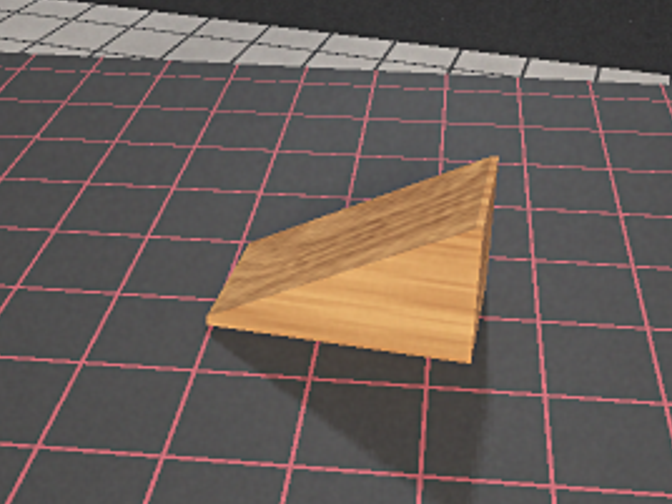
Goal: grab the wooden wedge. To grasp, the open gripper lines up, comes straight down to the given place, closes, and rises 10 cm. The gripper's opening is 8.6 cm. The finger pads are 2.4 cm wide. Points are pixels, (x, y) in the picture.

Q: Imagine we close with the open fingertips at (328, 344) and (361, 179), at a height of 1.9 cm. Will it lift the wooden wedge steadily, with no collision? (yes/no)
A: yes
